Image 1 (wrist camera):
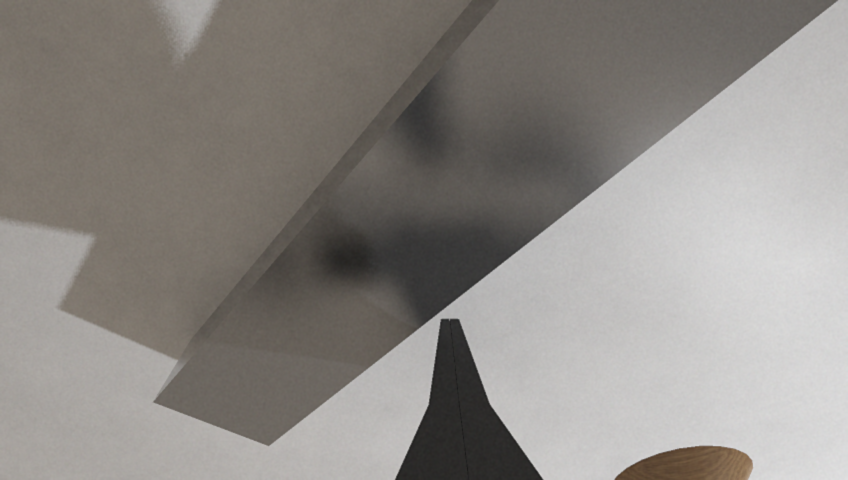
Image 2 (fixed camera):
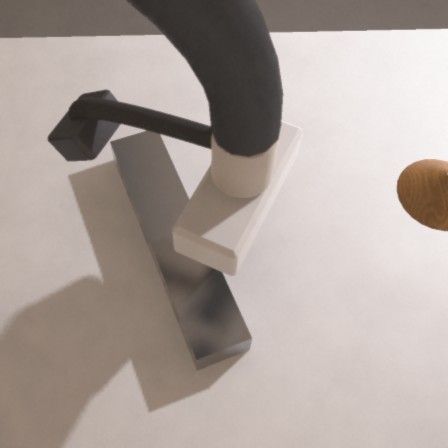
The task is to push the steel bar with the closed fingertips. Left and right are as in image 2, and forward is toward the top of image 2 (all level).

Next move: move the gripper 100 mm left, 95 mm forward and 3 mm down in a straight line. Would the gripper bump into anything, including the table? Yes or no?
Yes
